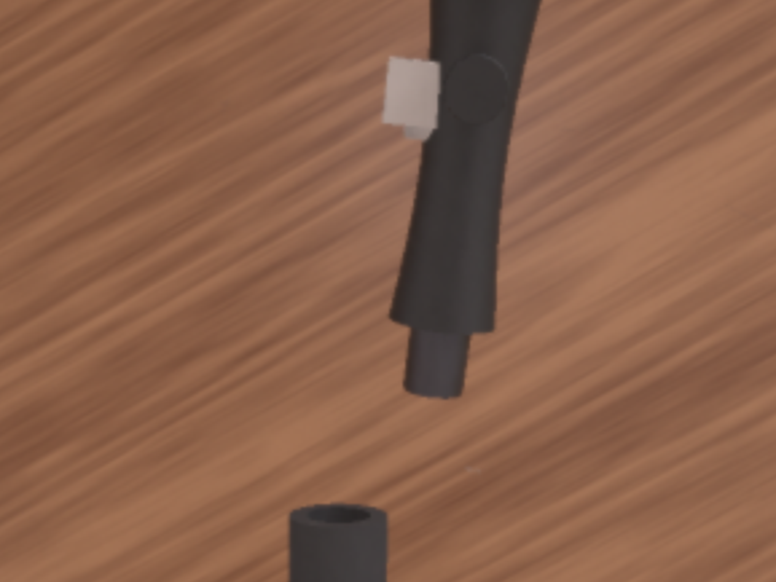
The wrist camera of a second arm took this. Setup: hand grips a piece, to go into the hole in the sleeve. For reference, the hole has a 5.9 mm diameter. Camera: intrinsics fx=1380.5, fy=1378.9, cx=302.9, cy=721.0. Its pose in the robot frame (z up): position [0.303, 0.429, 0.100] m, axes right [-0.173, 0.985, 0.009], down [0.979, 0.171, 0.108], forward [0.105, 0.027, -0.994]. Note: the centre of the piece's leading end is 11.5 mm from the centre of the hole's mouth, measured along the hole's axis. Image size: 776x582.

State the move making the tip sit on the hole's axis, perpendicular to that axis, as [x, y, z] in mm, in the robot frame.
[0.5, -7.9, -3.0]
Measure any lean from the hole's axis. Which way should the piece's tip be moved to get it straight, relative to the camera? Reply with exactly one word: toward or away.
toward
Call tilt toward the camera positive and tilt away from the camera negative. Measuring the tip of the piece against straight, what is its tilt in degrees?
-4°
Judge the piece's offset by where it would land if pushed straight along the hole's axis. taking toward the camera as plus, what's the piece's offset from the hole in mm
+3 mm
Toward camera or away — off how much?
3 mm toward the camera.
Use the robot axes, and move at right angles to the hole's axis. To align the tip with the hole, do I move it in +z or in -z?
-z
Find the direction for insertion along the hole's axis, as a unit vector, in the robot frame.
[0.95, 0.17, -0.28]
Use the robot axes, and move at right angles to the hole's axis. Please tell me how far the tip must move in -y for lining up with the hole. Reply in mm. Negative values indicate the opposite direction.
8
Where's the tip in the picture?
[432, 391]
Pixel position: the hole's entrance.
[338, 515]
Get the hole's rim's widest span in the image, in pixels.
65 px
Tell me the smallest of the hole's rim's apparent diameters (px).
16 px
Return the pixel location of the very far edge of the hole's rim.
[339, 507]
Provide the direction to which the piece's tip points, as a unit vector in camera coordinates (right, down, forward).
[-0.09, 0.89, 0.45]
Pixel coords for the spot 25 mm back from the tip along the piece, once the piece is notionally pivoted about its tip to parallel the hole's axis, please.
[443, 69]
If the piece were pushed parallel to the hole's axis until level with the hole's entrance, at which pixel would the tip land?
[428, 523]
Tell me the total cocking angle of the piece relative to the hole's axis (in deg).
7°
